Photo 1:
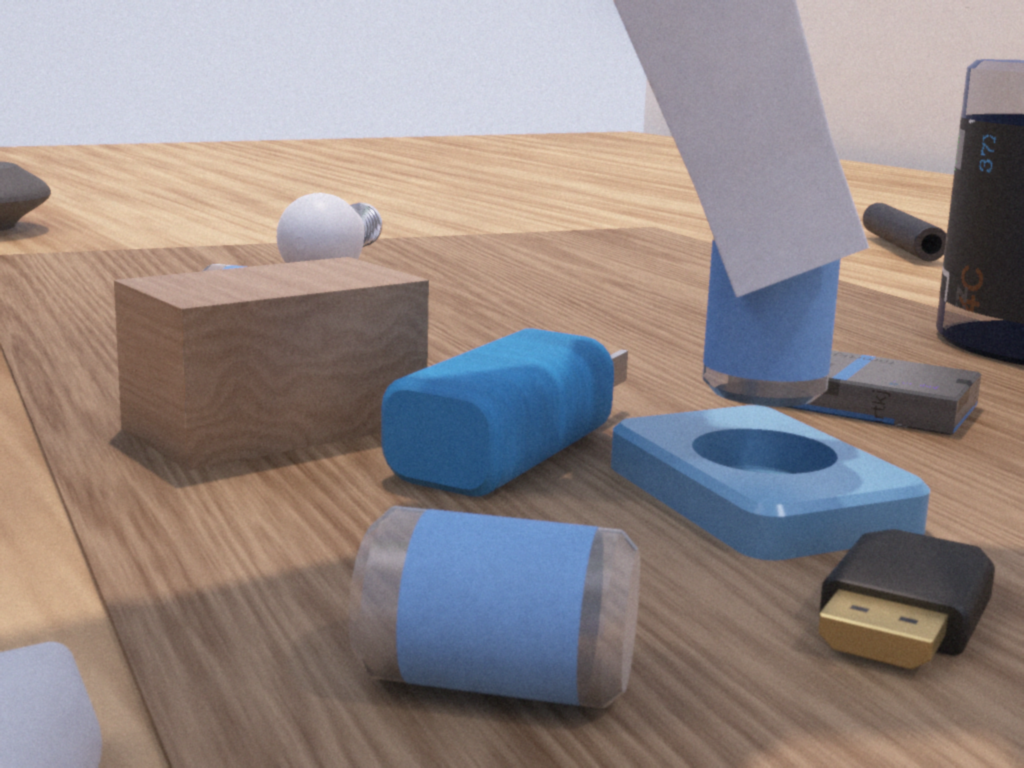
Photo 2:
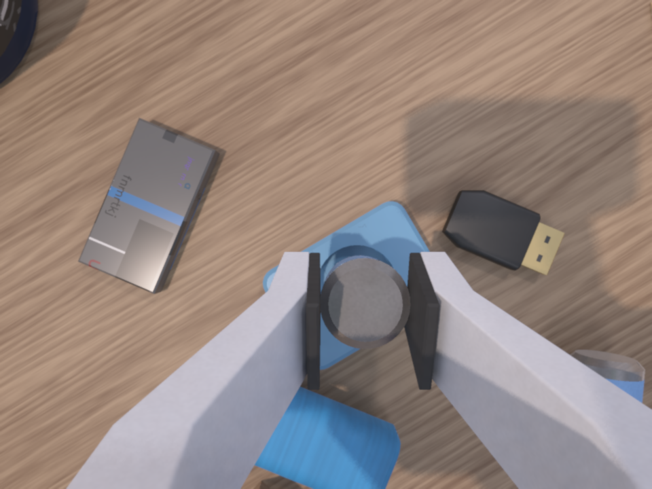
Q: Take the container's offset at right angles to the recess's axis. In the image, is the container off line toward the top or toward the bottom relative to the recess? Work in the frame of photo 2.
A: Toward the bottom
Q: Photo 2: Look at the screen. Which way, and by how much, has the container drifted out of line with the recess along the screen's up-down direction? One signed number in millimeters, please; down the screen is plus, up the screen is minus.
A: +1.0 mm
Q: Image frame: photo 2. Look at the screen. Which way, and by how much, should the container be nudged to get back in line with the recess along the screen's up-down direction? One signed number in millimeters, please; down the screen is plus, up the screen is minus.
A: -1.0 mm
